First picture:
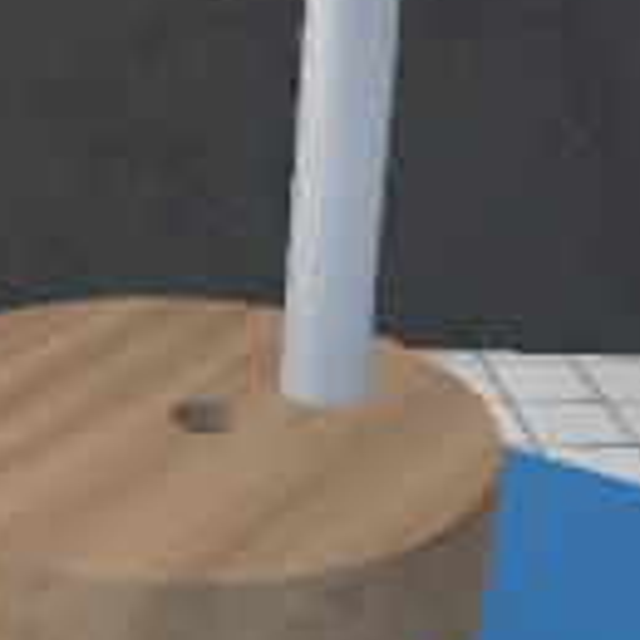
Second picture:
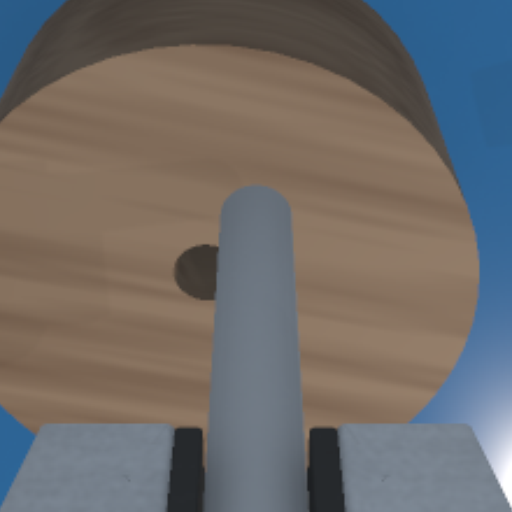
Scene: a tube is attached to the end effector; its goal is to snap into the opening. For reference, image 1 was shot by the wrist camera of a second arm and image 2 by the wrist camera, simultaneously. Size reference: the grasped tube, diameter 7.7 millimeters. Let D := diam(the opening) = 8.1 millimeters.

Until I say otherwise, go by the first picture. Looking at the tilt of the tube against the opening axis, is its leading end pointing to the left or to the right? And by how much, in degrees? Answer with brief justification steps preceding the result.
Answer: Leading end at [322, 389]
30 mm back along its center line: [348, 61]
If it were straight, that would be at [348, 61]
The difference has a component of 0.0 px to the right
At about 11.98 px/mm, that's 0.0 / 11.98 = 0.0 mm
Its rear end leans asin(0.0 / 30) = 0° that way
Answer: 0 degrees
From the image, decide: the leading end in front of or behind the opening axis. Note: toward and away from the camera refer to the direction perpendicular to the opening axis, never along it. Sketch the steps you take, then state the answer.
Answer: The first picture: leading end at [322, 389], opening at [210, 417]
The second picture: leading end at [256, 216], opening at [207, 273]
Let g be the gap along the axis, d the offset away from the first picture's camera, and s the offset to the right in the first picture
s ≈ 10.3 mm
In the first picture it looks 2.9 mm out along the axis: 0.91 g + 0.41 d - 0.02 s = 2.9
In the second picture it looks 4.8 mm across the axis (right is positive): -0.94 d - 0.35 s = 4.8
Solving: g = 7.4 mm, d = -8.9 mm
Answer: in front
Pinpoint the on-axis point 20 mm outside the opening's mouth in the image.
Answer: [220, 221]
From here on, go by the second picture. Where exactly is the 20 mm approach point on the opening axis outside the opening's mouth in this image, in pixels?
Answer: [199, 379]
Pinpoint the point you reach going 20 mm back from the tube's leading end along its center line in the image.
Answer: [256, 327]
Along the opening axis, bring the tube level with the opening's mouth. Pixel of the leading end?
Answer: [256, 183]
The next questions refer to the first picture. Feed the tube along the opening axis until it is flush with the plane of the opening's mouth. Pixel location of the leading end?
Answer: [316, 464]
